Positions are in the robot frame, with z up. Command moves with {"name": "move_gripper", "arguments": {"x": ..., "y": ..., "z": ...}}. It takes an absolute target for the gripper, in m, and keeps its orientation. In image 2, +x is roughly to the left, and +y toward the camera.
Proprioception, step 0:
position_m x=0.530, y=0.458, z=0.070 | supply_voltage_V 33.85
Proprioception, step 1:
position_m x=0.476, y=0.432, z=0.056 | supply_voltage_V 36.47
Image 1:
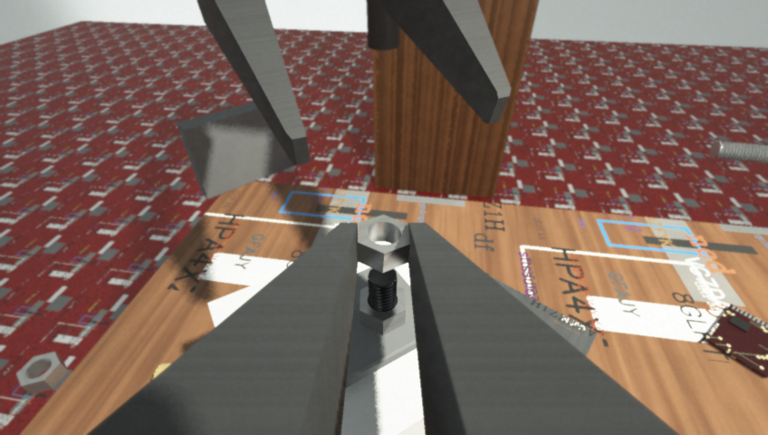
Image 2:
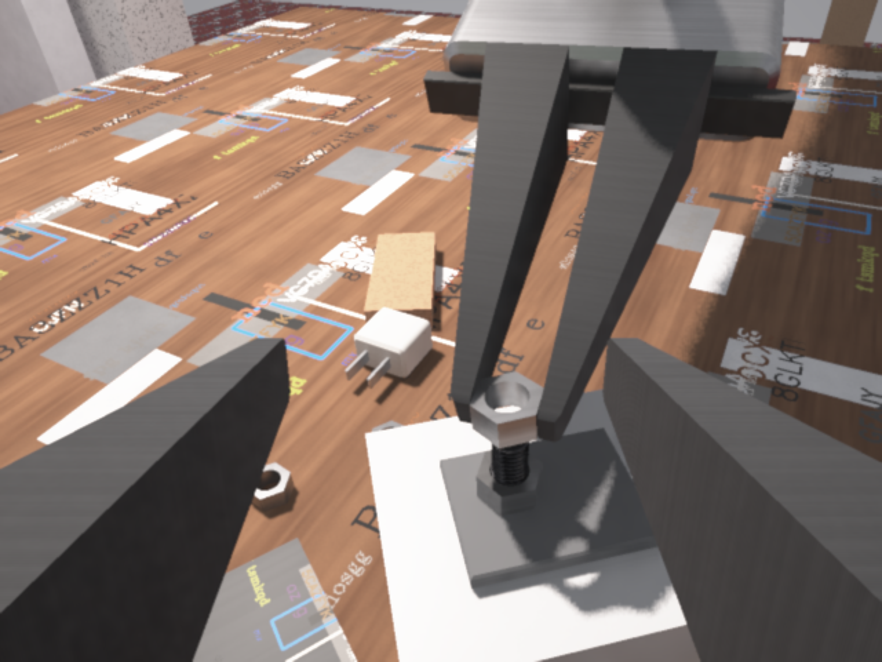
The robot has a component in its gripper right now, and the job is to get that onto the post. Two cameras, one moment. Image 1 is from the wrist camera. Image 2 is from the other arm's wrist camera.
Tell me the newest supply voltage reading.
36.47 V
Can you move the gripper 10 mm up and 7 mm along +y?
{"name": "move_gripper", "arguments": {"x": 0.476, "y": 0.439, "z": 0.066}}
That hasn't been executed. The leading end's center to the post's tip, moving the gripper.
{"name": "move_gripper", "arguments": {"x": 0.475, "y": 0.430, "z": 0.048}}
